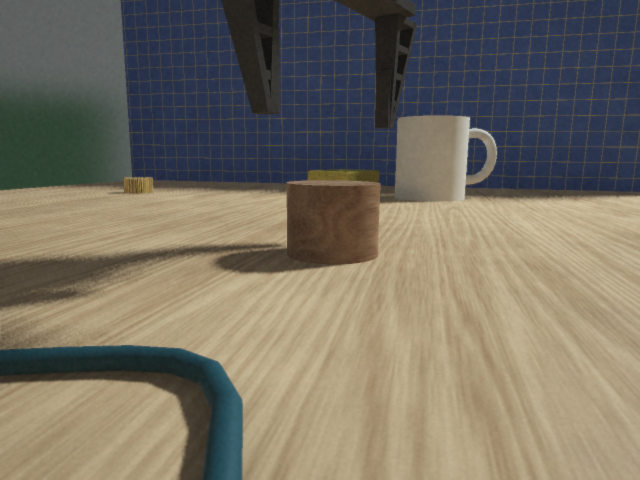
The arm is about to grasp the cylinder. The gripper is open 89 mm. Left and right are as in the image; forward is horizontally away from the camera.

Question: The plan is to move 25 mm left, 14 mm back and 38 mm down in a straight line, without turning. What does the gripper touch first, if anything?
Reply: Nothing
